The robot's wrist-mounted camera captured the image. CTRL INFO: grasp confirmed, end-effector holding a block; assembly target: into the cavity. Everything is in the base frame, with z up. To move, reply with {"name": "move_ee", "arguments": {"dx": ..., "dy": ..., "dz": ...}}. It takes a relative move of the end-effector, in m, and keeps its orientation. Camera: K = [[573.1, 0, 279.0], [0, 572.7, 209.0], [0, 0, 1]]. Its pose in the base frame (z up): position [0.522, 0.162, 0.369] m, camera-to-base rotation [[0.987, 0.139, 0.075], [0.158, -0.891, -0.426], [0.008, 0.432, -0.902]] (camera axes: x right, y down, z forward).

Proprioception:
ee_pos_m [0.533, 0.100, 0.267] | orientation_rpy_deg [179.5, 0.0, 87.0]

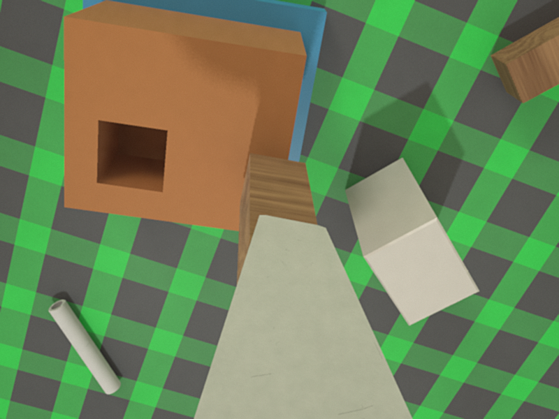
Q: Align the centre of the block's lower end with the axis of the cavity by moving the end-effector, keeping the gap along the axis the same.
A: {"name": "move_ee", "arguments": {"dx": -0.039, "dy": -0.002, "dz": 0.000}}
